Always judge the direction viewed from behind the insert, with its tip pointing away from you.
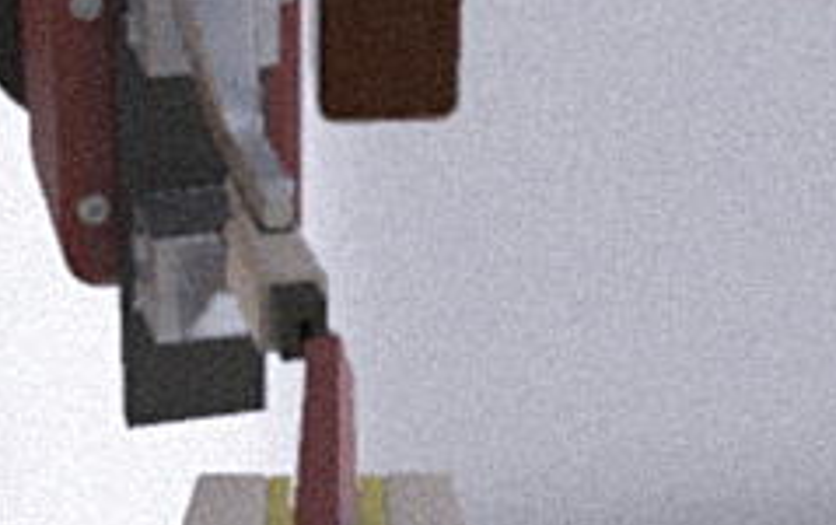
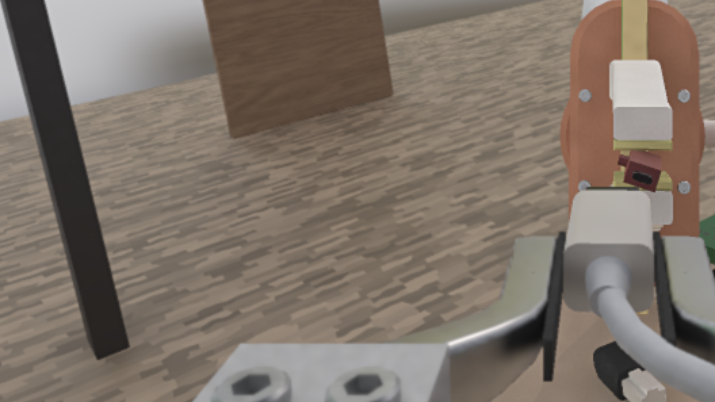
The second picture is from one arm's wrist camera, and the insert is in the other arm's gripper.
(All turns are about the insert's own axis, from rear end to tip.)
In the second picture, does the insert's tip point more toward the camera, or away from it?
toward
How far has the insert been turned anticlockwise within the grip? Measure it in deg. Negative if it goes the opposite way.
17.5
